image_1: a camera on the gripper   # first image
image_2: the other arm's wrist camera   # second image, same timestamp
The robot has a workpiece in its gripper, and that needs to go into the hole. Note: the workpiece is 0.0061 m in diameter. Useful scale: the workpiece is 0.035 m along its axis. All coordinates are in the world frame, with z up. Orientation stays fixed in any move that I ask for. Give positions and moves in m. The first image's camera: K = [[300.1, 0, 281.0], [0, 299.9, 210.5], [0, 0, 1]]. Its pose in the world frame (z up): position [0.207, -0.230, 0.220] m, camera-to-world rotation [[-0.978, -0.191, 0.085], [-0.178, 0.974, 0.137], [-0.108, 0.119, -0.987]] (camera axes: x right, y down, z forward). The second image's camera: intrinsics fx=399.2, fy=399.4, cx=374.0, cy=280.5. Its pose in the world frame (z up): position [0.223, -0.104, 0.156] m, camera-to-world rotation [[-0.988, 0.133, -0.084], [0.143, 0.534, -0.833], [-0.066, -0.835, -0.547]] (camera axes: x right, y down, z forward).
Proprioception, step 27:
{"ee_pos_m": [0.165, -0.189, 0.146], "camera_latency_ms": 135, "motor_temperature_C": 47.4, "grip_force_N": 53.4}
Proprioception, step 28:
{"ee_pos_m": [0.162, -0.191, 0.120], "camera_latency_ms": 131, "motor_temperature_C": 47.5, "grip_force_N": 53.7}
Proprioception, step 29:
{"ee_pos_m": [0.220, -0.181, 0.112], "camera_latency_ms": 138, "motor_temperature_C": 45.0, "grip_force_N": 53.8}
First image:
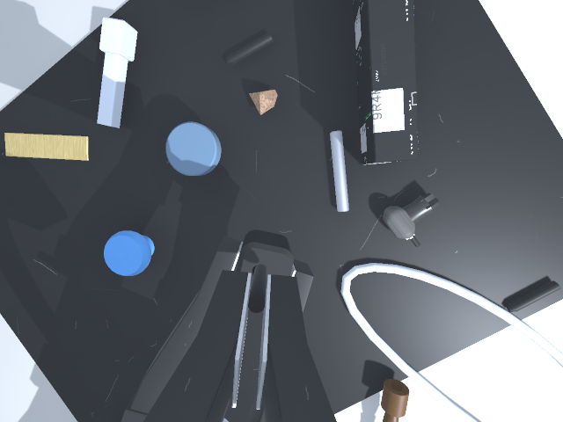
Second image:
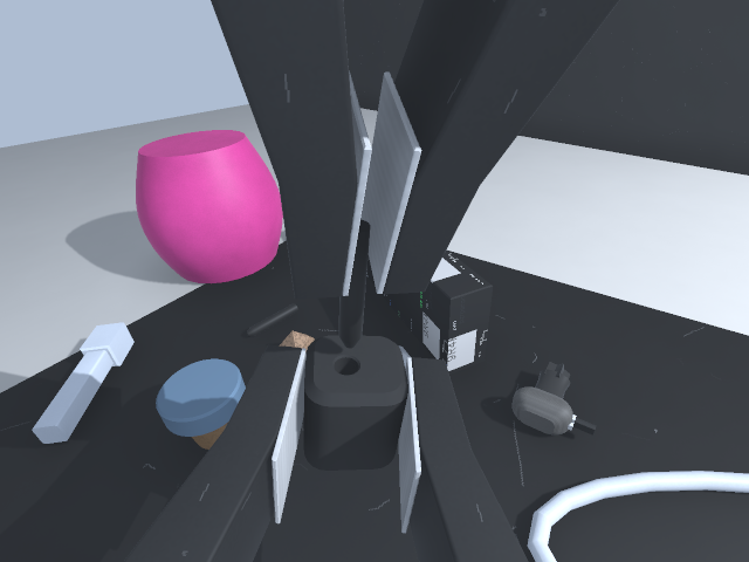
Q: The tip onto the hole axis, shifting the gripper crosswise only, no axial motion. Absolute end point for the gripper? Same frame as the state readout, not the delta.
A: [0.221, -0.177, 0.112]
